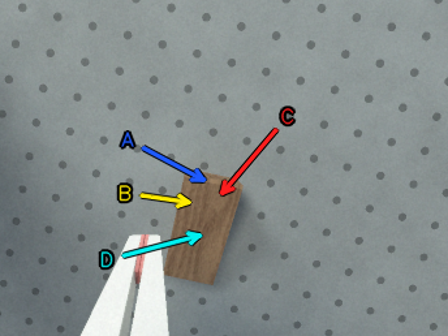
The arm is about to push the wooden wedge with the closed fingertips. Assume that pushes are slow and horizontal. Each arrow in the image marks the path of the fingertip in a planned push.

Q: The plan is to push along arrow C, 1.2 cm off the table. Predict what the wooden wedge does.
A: It slides along with almost no turn.
